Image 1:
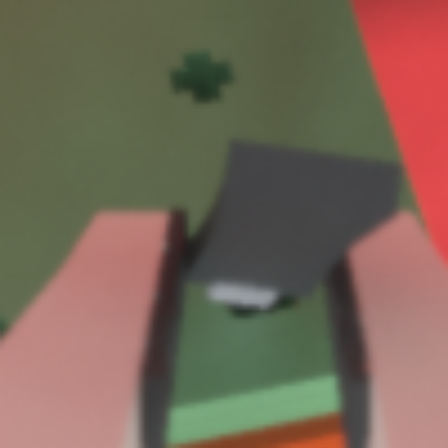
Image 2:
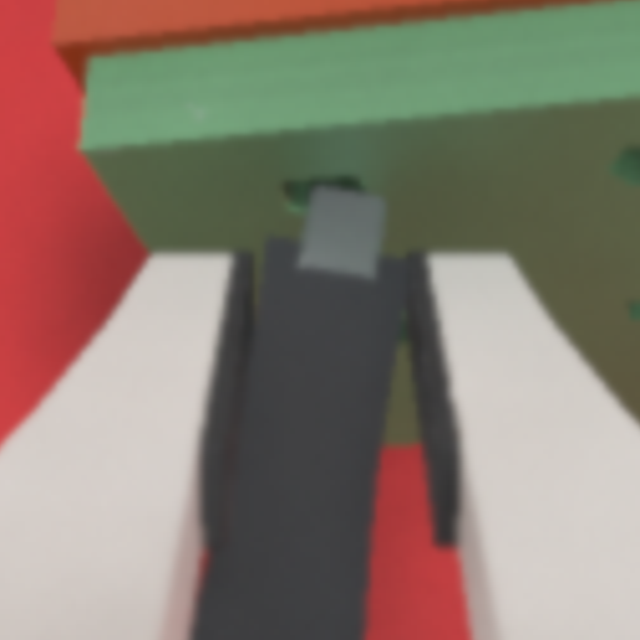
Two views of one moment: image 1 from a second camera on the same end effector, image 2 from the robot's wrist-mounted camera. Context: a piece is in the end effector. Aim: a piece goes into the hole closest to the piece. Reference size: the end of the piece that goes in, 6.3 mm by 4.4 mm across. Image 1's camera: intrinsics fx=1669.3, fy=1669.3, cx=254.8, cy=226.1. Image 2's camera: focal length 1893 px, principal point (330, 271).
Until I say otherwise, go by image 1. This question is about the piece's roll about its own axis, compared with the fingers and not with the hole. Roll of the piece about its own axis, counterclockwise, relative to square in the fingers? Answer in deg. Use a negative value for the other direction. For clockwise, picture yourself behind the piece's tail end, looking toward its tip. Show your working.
Across its tip, its midline runs from (208, 276) to (273, 285)
Square in the fingers, that would run from (207, 280) to (274, 281)
So it's rolled about 7° clockwise
=> -7

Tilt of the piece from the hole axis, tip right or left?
left

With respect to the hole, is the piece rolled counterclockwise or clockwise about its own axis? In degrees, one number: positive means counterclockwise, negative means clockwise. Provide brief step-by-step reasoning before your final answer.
Across its tip, its midline runs from (208, 276) to (273, 285)
Matched to the hole, that would run from (208, 287) to (273, 274)
So it's rolled about 19° clockwise
=> -19

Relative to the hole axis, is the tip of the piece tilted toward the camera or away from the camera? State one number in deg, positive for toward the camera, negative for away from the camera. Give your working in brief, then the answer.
Tip at (241, 280)
30 mm back along its center line: (281, 223)
If it were straight, that would be at (252, 102)
The difference has a component of 106.0 px toward the camera
At about 10.71 px/mm, that's 106.0 / 10.71 = 9.9 mm
Its tail end leans asin(9.9 / 30) = 19° that way, so its tip points away from the camera
=> -19
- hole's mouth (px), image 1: (260, 289)
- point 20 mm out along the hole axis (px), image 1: (270, 180)
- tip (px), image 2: (346, 210)
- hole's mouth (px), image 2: (324, 194)
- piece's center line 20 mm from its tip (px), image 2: (318, 387)
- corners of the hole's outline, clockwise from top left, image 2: (278, 184), (356, 177), (369, 205), (292, 212)
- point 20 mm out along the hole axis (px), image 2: (313, 421)
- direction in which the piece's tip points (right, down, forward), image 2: [0.11, -0.68, 0.73]
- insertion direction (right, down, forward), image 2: [0.04, -0.89, 0.46]
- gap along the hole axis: 1.2 mm
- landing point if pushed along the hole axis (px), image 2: (347, 197)
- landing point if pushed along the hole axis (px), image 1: (240, 286)

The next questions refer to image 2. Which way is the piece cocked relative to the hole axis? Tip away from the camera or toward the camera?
away

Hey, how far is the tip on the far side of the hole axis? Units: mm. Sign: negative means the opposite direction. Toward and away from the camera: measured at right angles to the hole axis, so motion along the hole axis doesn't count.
0.2
